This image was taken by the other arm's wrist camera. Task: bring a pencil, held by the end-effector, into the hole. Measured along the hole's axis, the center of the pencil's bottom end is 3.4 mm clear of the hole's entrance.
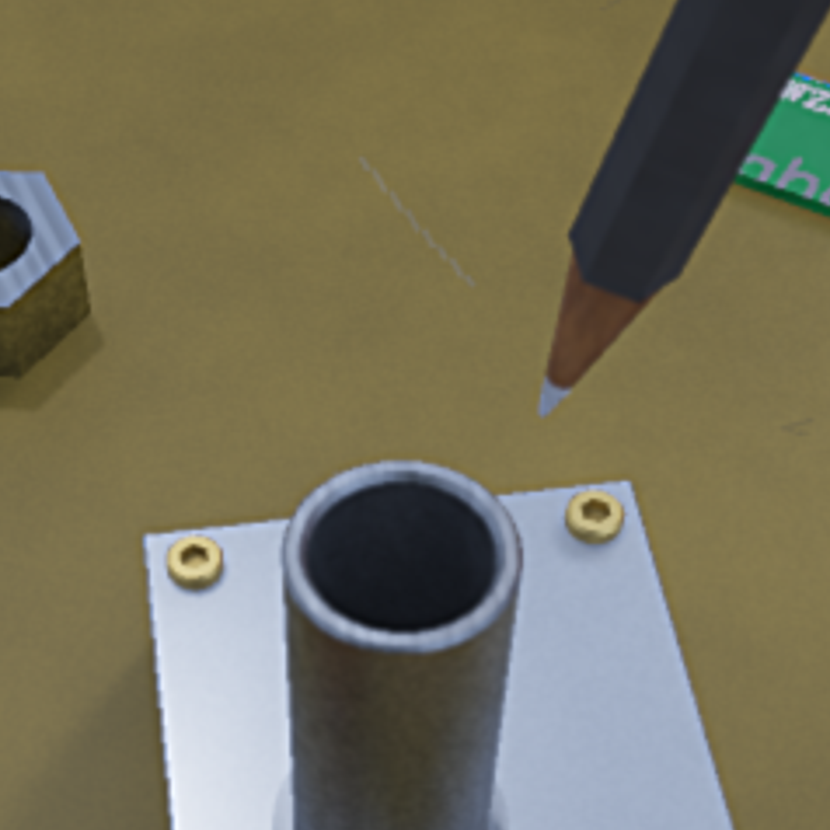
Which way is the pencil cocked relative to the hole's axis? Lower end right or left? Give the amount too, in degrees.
11.8° left

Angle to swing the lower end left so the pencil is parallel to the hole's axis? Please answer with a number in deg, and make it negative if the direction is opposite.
-11.8

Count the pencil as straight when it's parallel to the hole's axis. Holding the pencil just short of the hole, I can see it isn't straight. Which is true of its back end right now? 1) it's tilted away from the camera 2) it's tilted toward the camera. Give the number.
2

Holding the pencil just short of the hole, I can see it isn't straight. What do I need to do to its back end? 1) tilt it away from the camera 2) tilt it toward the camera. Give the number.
1

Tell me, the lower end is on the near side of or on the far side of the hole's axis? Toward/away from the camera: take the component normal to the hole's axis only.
Far side

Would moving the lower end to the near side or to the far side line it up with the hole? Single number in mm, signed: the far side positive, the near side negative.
-12

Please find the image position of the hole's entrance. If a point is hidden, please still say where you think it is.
(401, 550)

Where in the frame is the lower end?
(543, 412)

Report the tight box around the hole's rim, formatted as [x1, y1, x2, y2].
[305, 476, 497, 628]

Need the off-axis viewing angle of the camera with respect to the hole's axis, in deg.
37.5

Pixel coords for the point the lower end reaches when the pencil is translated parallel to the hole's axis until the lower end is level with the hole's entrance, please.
(539, 441)

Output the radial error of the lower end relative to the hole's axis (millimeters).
16
